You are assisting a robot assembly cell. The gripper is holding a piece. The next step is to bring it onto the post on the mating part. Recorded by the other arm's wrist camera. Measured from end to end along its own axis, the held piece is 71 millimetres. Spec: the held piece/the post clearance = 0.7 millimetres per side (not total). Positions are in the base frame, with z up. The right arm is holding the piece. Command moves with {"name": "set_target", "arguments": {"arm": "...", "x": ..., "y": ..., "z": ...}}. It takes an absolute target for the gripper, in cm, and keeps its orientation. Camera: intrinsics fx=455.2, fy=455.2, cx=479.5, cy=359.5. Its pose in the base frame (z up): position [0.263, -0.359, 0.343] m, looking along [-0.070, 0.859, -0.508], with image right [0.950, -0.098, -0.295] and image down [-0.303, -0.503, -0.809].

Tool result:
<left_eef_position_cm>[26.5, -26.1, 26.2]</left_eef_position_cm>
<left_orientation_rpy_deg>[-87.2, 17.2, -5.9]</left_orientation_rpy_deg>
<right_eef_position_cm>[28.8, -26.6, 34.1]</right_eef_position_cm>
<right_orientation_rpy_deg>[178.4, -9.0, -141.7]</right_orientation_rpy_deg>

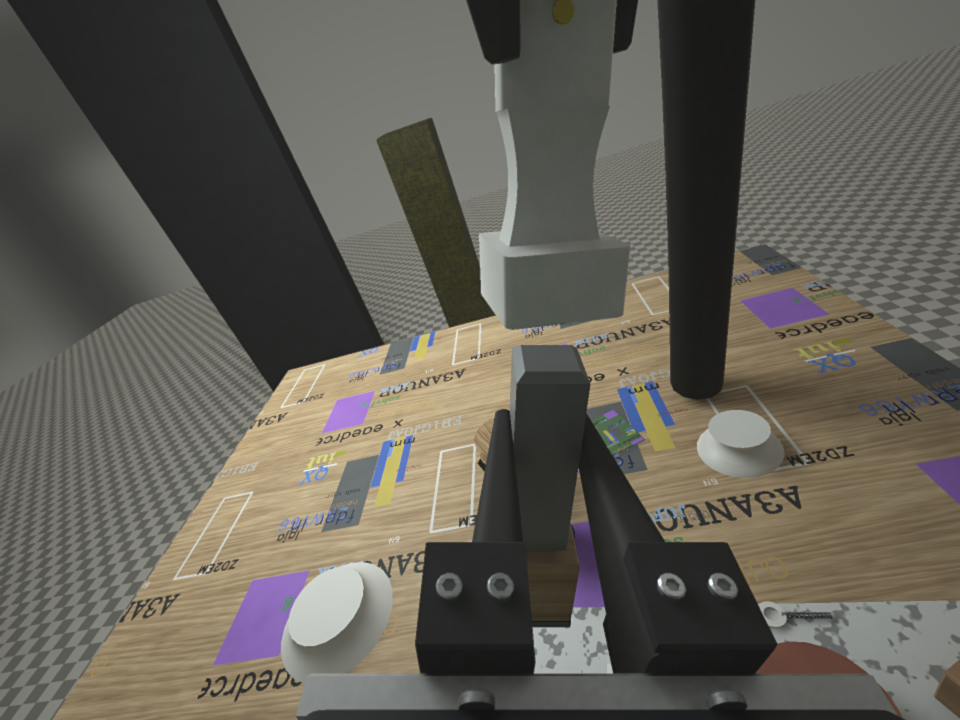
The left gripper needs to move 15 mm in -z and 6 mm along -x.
{"name": "set_target", "arguments": {"arm": "left", "x": 25.9, "y": -26.1, "z": 24.7}}

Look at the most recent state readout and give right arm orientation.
[178.4, -9.0, -141.7]

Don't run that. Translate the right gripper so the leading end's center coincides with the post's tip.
{"name": "set_target", "arguments": {"arm": "right", "x": 28.6, "y": -26.4, "z": 32.6}}
